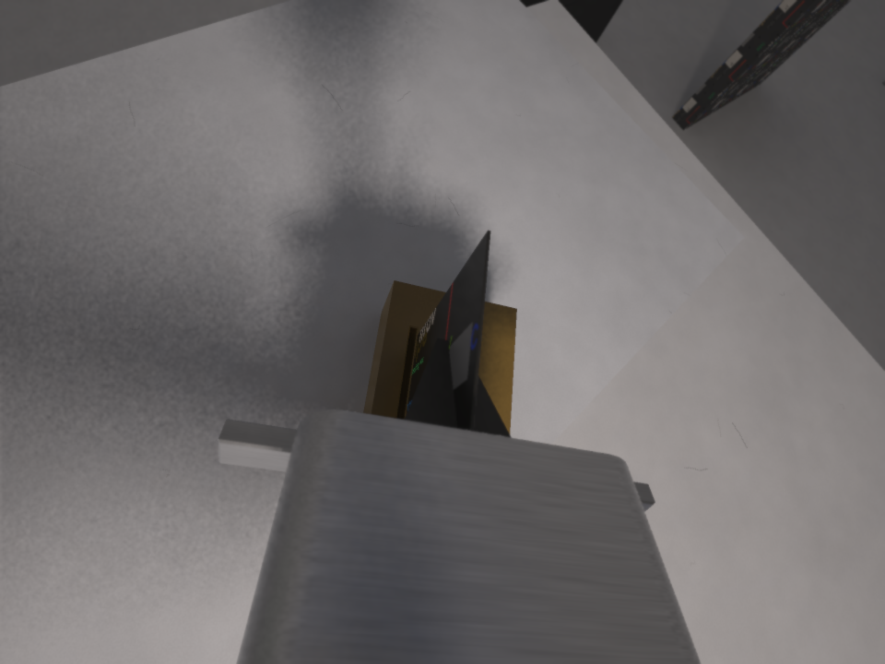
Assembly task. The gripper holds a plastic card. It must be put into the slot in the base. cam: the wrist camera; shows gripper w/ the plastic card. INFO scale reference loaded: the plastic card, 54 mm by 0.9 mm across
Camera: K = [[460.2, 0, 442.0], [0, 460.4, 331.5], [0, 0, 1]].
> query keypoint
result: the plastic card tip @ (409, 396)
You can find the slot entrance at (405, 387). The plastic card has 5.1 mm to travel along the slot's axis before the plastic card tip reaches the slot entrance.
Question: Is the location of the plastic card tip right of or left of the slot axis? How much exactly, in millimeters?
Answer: 1.1 mm right

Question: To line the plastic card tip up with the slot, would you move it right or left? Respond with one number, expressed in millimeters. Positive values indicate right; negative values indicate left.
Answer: -1.1

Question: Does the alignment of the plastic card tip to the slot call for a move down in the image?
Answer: no

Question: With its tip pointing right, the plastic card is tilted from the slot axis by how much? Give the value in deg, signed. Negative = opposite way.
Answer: 0
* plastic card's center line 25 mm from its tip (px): (423, 381)
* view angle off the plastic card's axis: 17°
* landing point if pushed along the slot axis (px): (407, 398)
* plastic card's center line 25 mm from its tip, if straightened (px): (423, 381)
